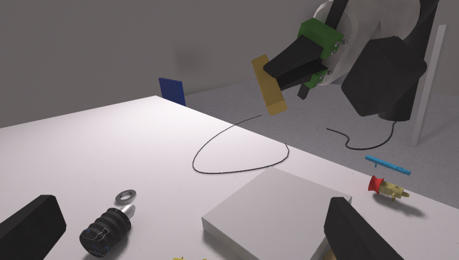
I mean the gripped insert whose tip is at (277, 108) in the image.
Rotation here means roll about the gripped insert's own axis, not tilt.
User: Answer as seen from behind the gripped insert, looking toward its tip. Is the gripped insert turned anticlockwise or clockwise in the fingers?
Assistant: clockwise
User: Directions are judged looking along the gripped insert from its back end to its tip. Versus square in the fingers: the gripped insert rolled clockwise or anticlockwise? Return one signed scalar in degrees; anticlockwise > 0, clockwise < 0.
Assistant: -25
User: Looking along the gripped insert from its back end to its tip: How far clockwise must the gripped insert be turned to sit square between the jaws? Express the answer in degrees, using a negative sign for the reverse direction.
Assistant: -25
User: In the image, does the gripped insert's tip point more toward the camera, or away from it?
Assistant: toward
